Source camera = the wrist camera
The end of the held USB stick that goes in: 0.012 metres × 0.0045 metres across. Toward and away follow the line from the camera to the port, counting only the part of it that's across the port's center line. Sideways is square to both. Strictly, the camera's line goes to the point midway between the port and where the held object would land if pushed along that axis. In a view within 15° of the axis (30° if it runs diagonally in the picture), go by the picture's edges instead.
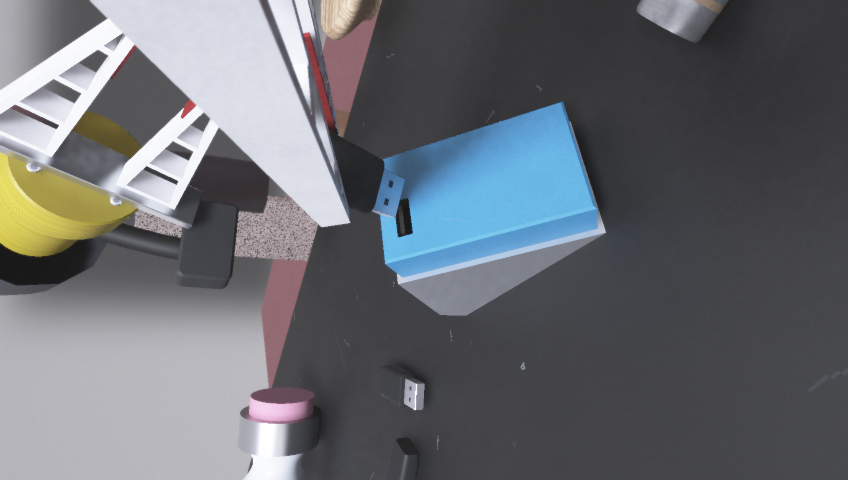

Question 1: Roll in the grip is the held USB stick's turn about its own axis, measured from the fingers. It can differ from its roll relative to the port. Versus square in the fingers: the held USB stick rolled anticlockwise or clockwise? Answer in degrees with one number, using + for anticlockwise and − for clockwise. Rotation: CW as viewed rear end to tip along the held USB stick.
-28.1
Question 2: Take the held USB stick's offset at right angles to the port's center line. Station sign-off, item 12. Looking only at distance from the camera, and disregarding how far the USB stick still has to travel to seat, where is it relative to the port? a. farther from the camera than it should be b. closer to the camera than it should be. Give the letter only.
a
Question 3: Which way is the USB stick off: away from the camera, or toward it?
away
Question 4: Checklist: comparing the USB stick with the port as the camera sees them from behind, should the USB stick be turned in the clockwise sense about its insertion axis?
No
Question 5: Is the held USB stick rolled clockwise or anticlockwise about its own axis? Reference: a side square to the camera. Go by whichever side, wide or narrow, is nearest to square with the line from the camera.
Anticlockwise
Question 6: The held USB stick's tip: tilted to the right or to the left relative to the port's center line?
Right
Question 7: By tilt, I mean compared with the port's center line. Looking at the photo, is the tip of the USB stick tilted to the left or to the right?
To the right.
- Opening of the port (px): x=403, y=217
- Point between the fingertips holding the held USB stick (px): x=330, y=177
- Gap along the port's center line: 5.8 mm
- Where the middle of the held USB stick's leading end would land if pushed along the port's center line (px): x=402, y=206
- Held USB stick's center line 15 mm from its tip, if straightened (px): x=373, y=173
